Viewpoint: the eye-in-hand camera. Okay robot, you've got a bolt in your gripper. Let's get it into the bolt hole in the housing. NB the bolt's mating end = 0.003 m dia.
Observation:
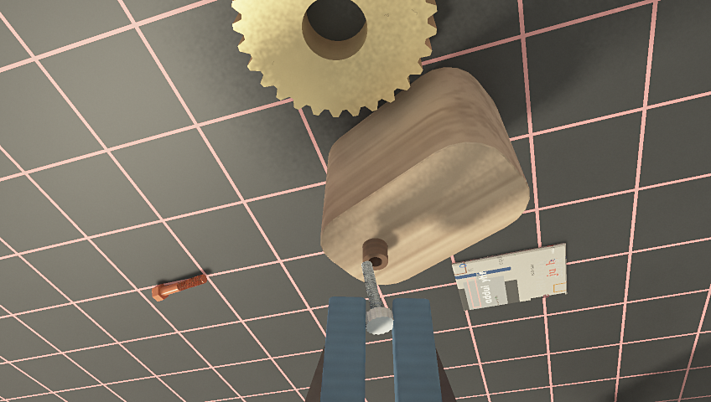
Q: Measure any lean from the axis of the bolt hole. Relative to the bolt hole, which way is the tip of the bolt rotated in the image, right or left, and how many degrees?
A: Left, 10 degrees
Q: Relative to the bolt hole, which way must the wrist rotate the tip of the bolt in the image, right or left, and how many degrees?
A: Right, 10 degrees
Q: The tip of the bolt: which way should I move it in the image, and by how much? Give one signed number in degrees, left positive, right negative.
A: -10°
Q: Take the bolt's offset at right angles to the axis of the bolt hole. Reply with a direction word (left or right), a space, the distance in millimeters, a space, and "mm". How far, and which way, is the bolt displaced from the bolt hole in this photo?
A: left 2.4 mm
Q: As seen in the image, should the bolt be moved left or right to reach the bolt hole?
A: Right
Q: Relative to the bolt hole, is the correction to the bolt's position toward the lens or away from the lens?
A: Away from the lens
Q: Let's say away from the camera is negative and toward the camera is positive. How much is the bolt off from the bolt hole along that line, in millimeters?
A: +1.9 mm
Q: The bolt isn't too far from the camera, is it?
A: No, it isn't.
